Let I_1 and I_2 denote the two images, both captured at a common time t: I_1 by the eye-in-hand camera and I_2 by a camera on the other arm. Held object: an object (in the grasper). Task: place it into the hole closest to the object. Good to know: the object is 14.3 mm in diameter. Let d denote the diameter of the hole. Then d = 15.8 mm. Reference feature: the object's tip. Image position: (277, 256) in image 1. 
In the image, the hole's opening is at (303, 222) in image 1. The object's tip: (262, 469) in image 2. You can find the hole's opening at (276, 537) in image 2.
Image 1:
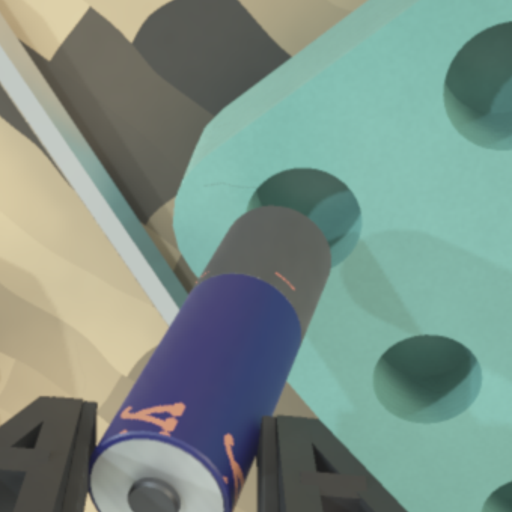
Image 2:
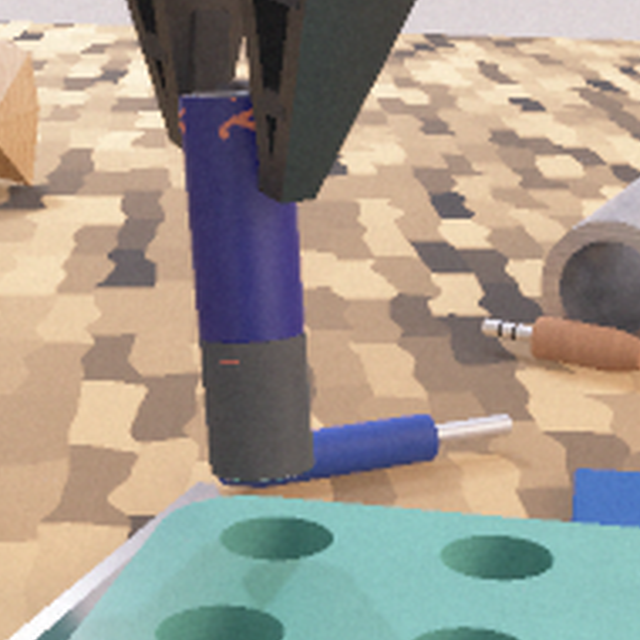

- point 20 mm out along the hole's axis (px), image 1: (290, 296)
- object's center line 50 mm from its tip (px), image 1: (156, 496)
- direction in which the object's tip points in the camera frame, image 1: [0.29, -0.58, 0.77]
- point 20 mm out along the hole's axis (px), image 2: (276, 400)
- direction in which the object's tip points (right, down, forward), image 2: [0.04, 0.95, 0.30]
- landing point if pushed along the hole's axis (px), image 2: (263, 532)
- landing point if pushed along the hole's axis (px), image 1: (283, 224)

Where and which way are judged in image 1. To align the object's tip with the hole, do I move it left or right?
right

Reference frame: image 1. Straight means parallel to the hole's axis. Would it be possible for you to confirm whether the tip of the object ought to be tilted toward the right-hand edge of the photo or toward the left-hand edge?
It ought to be tilted toward the left-hand edge.

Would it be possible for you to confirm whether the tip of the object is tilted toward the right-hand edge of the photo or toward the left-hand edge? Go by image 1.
It is tilted toward the right-hand edge.

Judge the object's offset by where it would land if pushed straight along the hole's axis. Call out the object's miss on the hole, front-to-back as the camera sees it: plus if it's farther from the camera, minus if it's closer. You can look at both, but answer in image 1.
+1 mm

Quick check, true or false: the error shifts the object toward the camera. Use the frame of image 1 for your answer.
False
